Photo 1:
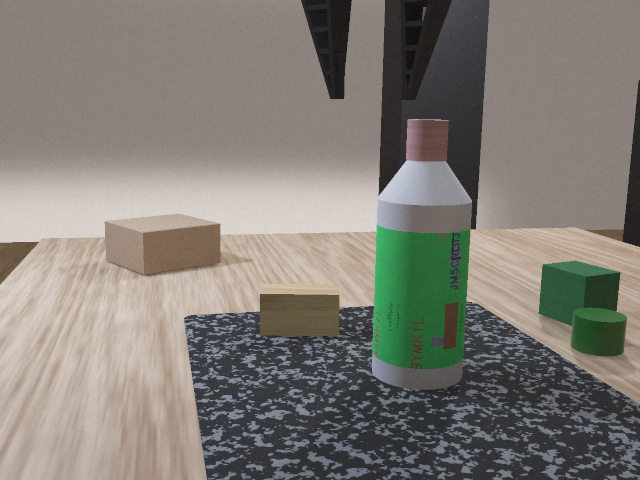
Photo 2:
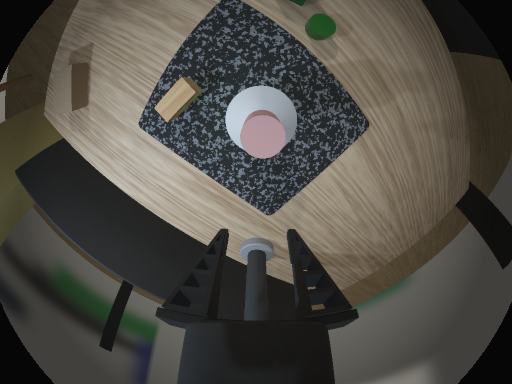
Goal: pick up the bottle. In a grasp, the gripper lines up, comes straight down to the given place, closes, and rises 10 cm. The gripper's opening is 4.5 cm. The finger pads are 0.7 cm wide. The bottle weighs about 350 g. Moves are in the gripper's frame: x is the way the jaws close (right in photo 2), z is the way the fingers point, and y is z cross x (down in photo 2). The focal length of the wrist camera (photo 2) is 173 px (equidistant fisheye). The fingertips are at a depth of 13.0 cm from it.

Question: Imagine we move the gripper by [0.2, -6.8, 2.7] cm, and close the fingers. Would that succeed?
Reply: Yes

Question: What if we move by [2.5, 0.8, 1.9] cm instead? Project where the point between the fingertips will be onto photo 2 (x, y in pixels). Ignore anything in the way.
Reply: [286, 222]

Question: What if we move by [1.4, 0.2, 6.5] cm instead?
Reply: [271, 189]

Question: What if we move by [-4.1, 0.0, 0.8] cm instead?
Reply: [208, 223]

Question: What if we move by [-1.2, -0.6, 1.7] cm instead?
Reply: [242, 211]
